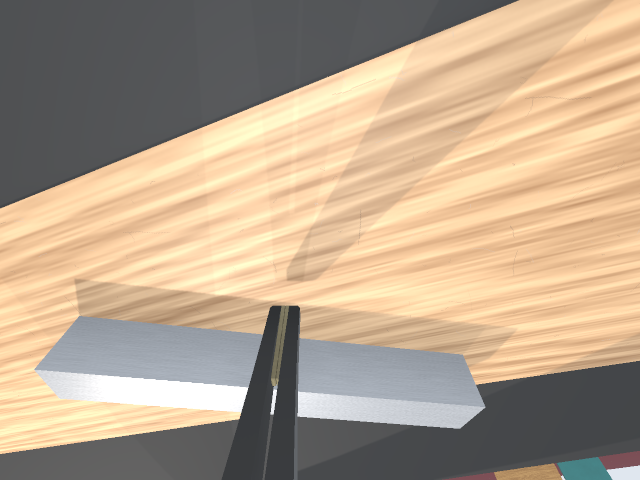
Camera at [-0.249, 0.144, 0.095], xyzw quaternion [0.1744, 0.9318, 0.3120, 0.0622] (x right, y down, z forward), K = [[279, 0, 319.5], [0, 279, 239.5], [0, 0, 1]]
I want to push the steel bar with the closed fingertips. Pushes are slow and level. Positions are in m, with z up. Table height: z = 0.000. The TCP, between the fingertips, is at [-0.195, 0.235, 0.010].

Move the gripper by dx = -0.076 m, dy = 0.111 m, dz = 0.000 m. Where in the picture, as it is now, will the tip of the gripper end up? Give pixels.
[471, 387]

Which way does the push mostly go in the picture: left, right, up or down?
right

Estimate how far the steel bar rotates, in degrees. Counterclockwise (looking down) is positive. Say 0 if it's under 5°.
-8

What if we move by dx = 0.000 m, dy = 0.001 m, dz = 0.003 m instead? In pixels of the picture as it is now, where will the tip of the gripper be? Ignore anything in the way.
[287, 315]

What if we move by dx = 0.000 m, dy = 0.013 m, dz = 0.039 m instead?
[289, 410]

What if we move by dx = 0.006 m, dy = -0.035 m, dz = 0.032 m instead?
[208, 327]

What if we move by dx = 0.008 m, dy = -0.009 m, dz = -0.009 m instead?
[263, 286]

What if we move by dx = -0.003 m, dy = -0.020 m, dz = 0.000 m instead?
[272, 278]

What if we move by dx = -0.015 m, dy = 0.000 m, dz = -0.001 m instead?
[315, 299]
